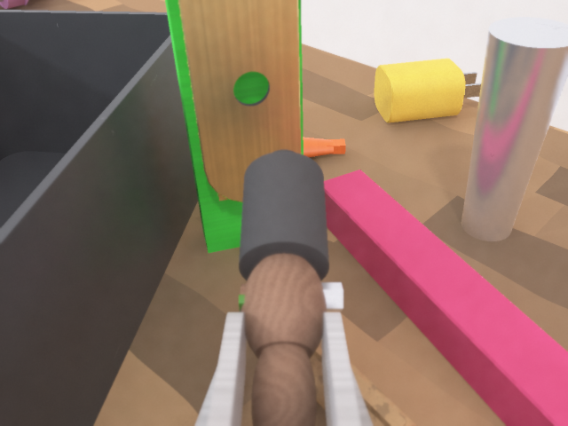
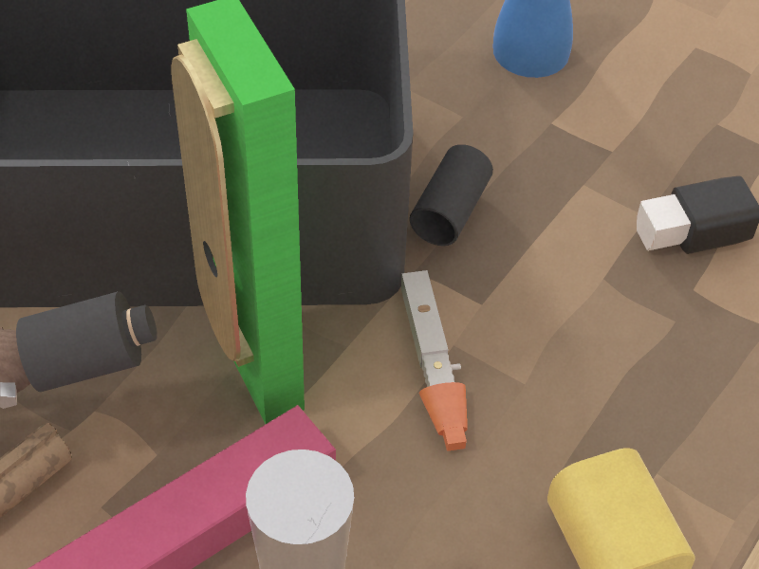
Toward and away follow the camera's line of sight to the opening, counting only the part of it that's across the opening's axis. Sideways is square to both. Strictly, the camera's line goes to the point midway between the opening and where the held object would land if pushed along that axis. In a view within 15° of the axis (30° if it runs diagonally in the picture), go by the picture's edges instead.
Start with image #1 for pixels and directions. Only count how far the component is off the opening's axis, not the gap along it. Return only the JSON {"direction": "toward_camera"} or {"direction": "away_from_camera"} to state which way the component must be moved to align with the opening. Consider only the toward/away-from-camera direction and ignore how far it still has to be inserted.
{"direction": "toward_camera"}
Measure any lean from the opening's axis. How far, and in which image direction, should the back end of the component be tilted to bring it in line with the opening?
19° to the right
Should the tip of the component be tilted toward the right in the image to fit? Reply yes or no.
no
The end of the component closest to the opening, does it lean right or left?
It leans right.
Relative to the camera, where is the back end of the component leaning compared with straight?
Away from the camera
